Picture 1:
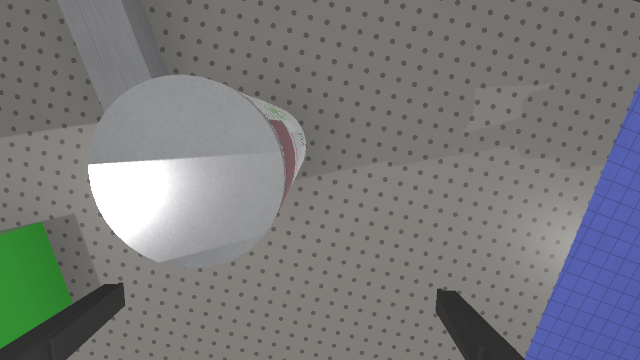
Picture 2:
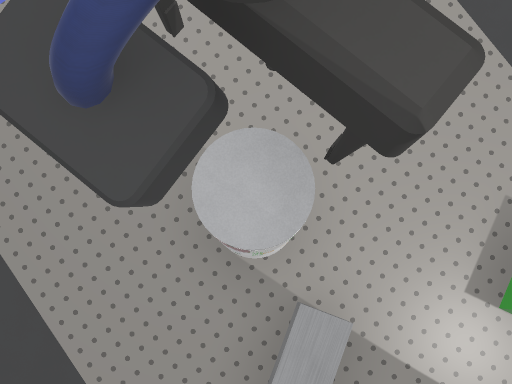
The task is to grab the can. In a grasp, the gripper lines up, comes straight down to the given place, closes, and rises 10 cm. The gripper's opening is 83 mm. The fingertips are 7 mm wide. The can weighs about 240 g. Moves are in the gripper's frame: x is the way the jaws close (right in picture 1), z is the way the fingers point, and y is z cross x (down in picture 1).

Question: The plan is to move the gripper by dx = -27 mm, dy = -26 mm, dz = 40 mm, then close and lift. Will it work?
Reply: Yes

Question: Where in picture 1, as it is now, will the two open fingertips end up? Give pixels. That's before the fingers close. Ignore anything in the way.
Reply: (110, 174) and (332, 178)
